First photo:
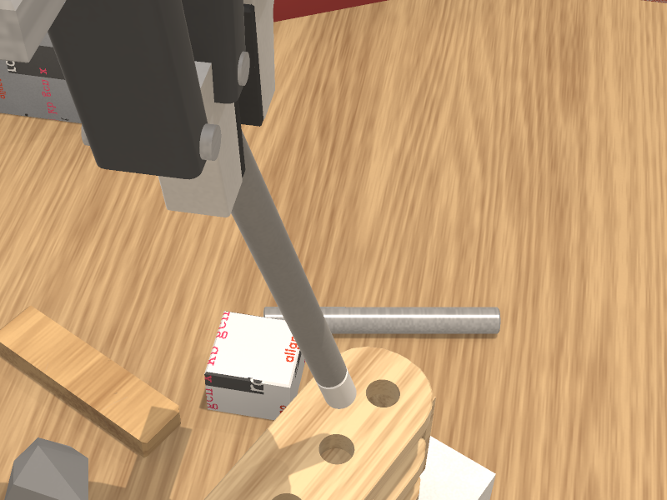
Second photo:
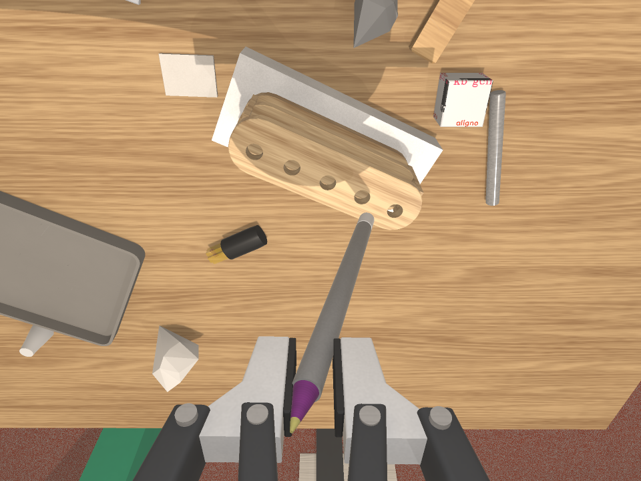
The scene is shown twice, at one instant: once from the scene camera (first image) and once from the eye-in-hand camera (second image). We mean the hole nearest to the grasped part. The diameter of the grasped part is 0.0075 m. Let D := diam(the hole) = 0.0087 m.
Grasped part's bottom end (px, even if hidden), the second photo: (366, 219)
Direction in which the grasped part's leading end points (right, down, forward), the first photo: [0.20, 0.51, 0.84]
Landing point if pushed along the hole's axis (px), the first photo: (338, 447)
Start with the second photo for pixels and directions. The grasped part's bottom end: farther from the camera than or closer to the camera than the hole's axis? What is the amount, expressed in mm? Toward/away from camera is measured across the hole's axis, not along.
0 mm
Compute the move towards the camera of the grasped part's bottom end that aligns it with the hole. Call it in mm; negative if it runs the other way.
0
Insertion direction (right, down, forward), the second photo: [0.00, -0.56, 0.83]
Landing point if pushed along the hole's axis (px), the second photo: (363, 197)
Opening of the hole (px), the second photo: (362, 197)
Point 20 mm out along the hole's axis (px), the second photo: (365, 216)
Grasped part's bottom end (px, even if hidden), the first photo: (341, 395)
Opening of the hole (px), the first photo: (336, 449)
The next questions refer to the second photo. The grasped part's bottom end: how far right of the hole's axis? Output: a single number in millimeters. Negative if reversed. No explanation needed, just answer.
0
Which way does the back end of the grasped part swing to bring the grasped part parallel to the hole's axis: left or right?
Right
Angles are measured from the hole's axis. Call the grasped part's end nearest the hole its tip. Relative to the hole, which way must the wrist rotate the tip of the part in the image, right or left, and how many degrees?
Left, 11 degrees
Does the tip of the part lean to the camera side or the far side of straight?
It leans to the far side, by 13°.
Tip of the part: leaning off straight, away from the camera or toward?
Away
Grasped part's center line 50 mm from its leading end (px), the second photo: (350, 264)
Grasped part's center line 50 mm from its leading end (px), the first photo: (291, 290)
